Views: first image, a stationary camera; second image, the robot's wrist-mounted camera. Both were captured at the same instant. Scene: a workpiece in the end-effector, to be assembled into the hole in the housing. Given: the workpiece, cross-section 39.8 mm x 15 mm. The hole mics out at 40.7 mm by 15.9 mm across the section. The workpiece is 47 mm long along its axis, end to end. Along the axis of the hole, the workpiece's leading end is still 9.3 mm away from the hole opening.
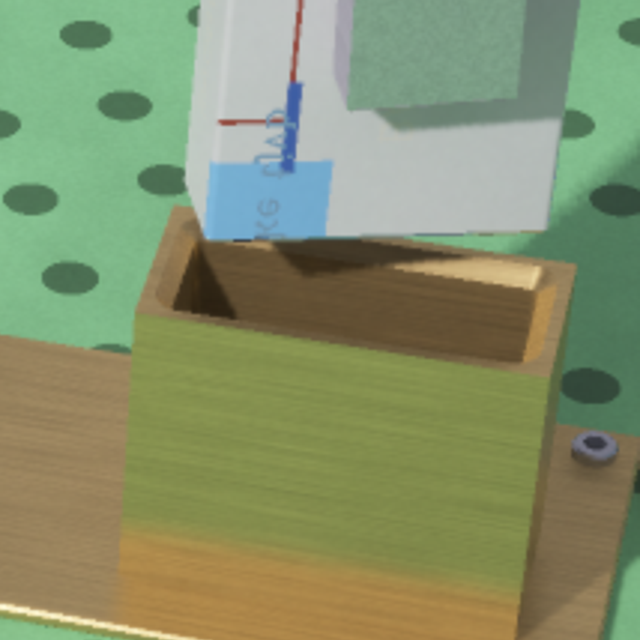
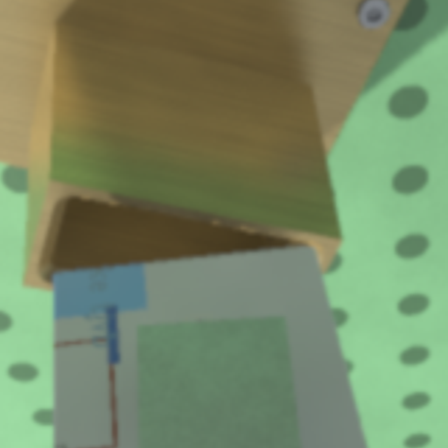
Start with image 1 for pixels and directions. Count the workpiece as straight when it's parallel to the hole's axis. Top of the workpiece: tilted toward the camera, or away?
Away
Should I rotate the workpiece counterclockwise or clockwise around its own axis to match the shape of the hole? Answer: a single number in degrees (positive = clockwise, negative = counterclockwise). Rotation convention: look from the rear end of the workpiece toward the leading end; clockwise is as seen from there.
21
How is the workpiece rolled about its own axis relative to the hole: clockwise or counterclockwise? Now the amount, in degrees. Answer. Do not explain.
counterclockwise, 21°
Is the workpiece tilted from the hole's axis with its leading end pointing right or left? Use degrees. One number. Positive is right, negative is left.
-1
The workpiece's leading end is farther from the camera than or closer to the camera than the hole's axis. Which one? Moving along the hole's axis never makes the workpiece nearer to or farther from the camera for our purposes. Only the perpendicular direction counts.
farther
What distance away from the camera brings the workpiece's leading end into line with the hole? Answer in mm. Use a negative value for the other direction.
-3
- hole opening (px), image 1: (355, 288)
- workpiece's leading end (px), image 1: (363, 210)
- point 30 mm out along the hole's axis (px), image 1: (376, 77)
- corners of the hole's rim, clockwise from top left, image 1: (197, 225), (542, 276), (522, 354), (170, 299)
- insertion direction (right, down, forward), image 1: [0.08, 0.79, 0.60]
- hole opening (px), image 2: (180, 263)
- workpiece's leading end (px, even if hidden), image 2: (187, 293)
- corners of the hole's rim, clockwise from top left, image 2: (68, 202), (314, 252), (278, 316), (48, 275)
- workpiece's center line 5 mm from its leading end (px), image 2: (189, 314)
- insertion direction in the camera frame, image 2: [-0.06, -0.82, 0.57]
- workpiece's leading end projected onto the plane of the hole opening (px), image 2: (184, 250)
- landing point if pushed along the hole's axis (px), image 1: (357, 274)
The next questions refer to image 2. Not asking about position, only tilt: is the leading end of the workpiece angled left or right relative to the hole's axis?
left
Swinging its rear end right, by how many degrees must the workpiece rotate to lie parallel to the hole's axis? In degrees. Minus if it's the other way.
-2
